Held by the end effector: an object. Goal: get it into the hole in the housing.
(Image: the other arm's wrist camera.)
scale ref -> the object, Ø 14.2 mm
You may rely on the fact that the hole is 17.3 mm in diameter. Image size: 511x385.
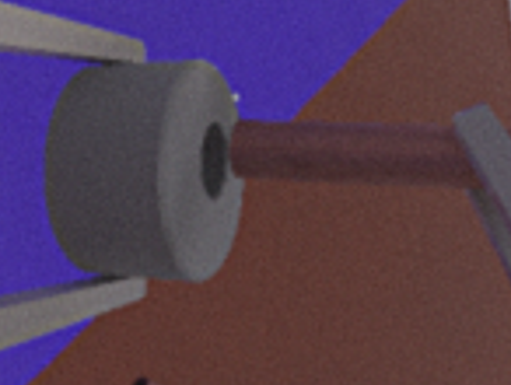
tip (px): [238, 148]
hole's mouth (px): [215, 161]
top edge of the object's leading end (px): [239, 119]
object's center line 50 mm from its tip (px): [448, 156]
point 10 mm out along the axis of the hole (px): [255, 161]
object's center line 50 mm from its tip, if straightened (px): [448, 149]
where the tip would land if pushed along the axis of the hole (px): [221, 148]
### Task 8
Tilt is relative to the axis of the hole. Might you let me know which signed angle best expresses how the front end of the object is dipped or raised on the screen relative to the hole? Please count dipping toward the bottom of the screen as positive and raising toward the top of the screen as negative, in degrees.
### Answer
-2°
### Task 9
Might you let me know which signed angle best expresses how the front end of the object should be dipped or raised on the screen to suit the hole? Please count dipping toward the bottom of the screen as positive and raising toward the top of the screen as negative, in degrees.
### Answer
+2°
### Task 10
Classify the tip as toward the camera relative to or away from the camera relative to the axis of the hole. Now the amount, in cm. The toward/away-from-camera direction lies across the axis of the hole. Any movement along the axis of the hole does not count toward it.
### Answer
Can't tell exactly from this view: somewhere between 0.20 cm away and 1.20 cm away. I'd look again from closer, or from another side.
